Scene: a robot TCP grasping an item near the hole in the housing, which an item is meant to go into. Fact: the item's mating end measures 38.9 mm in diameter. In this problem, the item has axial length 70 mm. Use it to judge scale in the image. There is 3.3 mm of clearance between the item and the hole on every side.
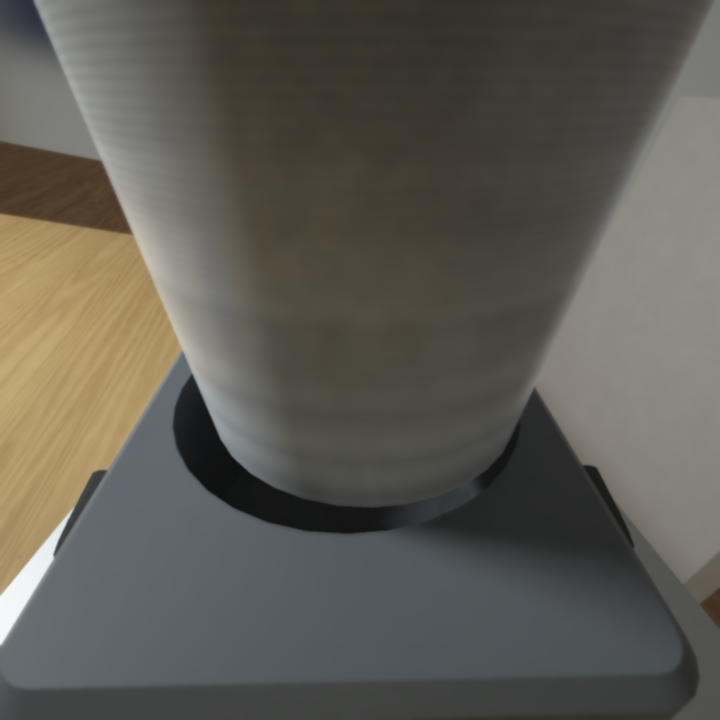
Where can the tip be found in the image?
[364, 386]
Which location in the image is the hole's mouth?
[348, 387]
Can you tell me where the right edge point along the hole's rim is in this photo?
[512, 389]
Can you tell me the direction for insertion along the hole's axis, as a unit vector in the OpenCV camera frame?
[-0.01, 0.84, 0.55]
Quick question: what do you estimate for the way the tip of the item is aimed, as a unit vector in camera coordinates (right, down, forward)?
[-0.01, 0.84, 0.55]
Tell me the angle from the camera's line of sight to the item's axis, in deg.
53°
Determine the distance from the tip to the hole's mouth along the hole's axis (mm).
1.0 mm
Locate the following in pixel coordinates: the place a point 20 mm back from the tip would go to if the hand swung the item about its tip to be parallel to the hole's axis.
[367, 240]
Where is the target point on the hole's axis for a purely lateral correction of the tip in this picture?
[348, 381]
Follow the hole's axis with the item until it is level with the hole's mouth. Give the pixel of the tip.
[364, 392]
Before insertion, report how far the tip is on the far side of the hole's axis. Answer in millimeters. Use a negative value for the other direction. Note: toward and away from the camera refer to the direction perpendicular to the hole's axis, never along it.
-1.1
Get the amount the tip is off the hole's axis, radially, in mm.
2.5 mm
